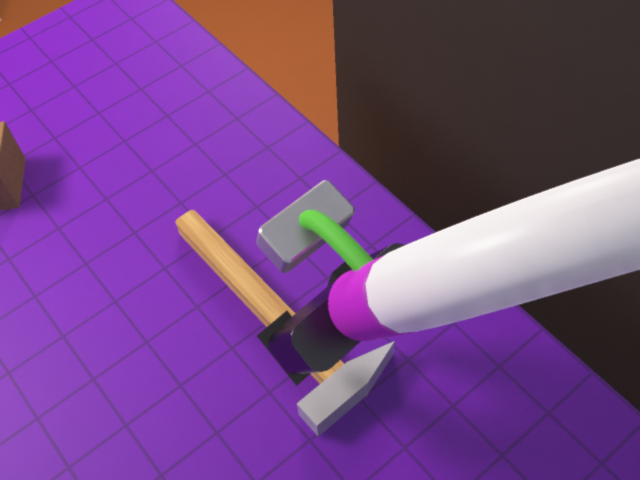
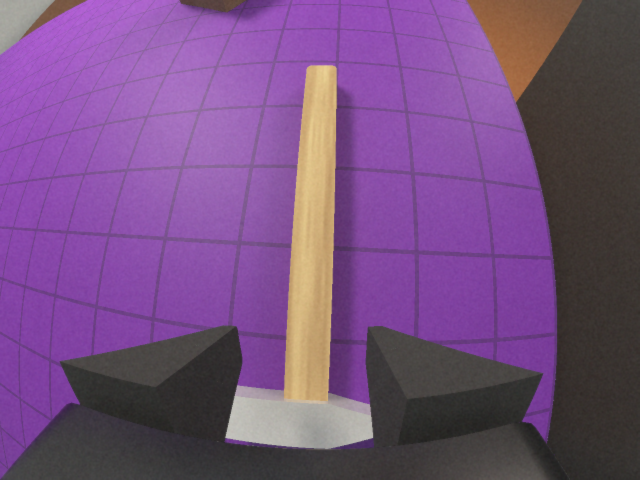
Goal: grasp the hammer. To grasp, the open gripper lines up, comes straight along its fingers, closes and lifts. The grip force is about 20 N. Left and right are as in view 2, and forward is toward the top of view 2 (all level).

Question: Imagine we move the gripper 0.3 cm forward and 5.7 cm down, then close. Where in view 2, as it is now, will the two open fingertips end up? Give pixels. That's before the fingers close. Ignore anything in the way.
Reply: [269, 333] and [353, 333]

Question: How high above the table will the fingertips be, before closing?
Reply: 1.0 cm

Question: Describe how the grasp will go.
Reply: It's held firmly, and lifts cleanly.

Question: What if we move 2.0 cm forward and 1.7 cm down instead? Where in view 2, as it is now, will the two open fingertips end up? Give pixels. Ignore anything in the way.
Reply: [252, 295] and [361, 294]

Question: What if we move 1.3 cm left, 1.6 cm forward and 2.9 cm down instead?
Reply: [232, 305] and [330, 306]

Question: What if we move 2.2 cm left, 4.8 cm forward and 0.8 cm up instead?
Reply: [190, 217] and [307, 214]

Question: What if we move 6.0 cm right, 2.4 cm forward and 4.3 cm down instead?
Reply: [379, 293] and [461, 288]
